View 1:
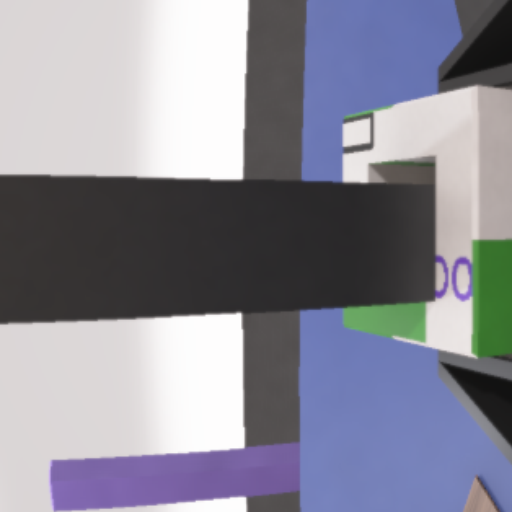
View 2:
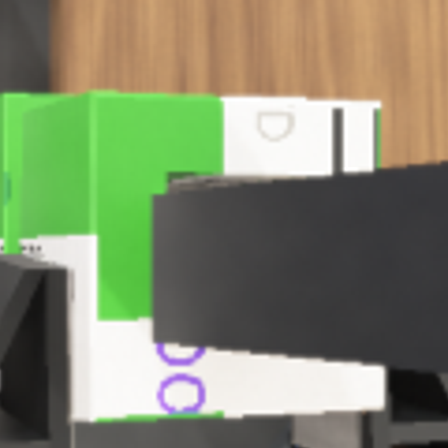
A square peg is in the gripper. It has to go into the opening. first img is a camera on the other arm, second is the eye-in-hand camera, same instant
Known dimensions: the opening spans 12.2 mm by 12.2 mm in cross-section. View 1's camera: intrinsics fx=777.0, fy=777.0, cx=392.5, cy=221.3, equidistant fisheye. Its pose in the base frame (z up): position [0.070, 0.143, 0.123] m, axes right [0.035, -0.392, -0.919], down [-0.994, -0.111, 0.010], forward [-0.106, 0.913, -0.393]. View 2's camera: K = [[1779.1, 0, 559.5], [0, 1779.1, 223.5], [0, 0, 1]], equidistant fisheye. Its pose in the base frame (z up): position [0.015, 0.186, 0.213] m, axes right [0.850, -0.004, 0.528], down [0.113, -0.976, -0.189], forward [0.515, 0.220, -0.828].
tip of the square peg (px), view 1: (403, 242)
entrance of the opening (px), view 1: (399, 221)
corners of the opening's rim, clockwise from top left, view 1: (367, 163), (435, 155), (435, 288), (367, 279)
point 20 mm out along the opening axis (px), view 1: (203, 221)
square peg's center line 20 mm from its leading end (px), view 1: (205, 244)
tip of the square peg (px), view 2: (219, 268)
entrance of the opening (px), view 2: (242, 256)
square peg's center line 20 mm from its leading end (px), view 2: (337, 267)
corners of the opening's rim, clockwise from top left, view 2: (165, 172), (316, 175), (318, 336), (166, 340)
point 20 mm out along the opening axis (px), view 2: (364, 253)
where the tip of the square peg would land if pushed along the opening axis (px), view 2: (218, 268)
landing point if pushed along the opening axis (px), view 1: (404, 242)

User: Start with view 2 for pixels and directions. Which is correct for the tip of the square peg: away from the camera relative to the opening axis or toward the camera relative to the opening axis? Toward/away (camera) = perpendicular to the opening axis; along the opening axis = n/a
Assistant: toward

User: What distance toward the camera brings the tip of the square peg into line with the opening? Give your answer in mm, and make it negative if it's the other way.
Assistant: -2.0
